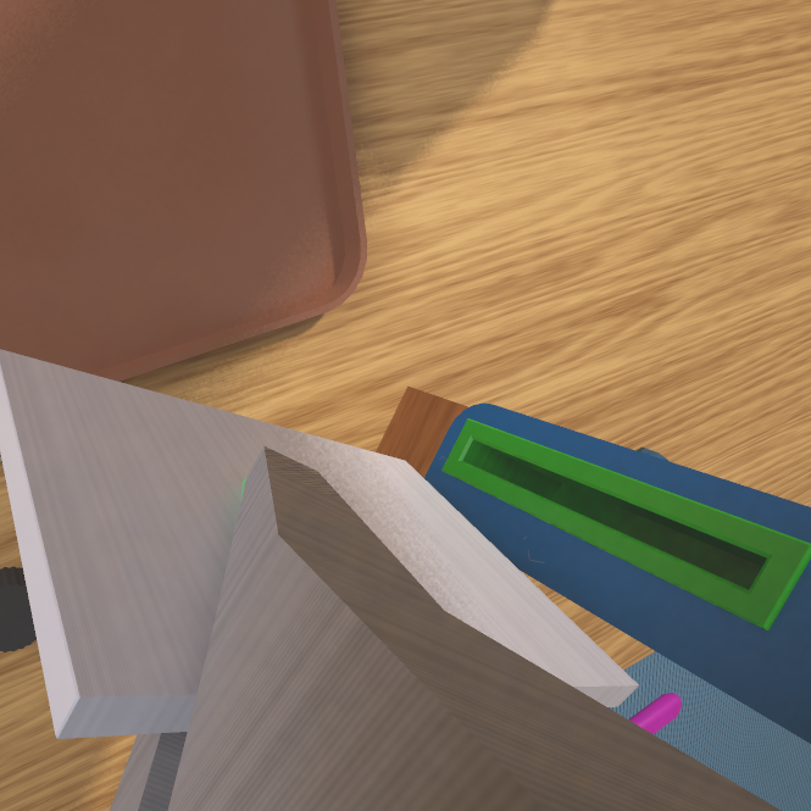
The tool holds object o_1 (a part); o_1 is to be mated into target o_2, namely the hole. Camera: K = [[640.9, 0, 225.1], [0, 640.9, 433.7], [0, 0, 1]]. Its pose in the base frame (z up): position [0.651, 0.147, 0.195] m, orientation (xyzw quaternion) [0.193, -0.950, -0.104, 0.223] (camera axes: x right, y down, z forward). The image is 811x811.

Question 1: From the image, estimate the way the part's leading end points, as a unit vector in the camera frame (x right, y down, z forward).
[0.81, 0.20, 0.55]
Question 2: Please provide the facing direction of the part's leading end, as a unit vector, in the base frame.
[-0.99, -0.09, -0.11]
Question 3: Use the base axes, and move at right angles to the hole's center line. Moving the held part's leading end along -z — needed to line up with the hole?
No
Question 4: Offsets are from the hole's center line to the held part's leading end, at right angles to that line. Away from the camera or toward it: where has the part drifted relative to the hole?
Away from it
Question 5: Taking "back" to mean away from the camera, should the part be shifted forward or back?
forward
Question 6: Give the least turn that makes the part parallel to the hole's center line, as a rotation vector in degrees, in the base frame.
[0, 6, -5]
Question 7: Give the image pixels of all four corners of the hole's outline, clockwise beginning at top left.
(471, 438), (765, 557), (747, 589), (460, 459)
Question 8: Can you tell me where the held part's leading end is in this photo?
(493, 561)
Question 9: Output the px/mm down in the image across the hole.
5.0
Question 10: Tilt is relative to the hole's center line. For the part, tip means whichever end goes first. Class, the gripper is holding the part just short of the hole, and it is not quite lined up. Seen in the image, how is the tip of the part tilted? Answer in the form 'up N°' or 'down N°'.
up 6°
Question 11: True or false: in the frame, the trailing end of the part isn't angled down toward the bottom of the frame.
False
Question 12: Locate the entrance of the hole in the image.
(579, 497)
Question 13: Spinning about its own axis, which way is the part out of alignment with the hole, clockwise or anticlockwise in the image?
It's out clockwise.
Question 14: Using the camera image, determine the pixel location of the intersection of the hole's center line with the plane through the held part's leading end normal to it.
(544, 480)
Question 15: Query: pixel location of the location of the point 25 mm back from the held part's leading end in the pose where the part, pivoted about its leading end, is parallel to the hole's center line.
(406, 529)
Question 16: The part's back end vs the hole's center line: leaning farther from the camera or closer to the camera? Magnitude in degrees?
6° closer
